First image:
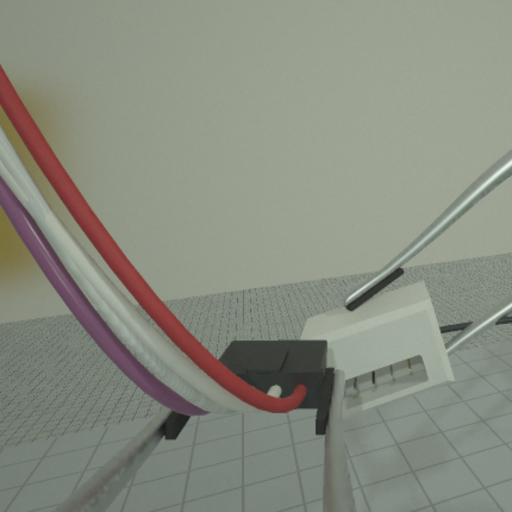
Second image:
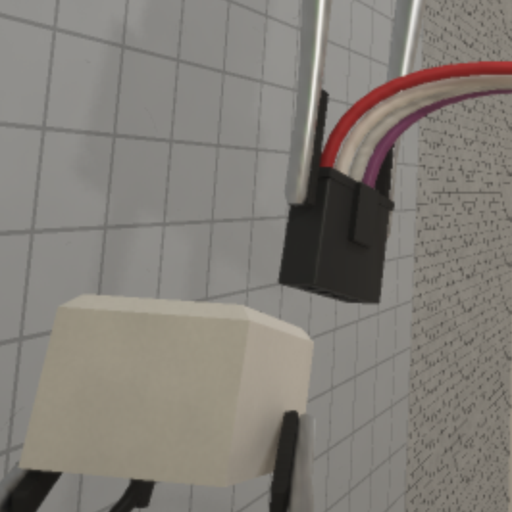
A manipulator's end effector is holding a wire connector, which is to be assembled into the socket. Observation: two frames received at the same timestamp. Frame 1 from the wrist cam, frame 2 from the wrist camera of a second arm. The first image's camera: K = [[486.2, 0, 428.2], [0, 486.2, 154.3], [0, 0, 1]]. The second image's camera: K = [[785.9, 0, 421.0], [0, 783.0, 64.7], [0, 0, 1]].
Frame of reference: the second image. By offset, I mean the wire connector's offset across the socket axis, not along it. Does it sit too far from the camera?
Yes.

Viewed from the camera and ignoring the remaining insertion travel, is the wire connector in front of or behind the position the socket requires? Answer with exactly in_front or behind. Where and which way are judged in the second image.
behind

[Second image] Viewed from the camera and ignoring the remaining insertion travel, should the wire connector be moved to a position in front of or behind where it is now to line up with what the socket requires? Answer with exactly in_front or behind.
in_front

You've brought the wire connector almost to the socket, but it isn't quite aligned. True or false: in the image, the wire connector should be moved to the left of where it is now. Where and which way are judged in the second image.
True

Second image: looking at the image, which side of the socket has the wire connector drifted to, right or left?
right
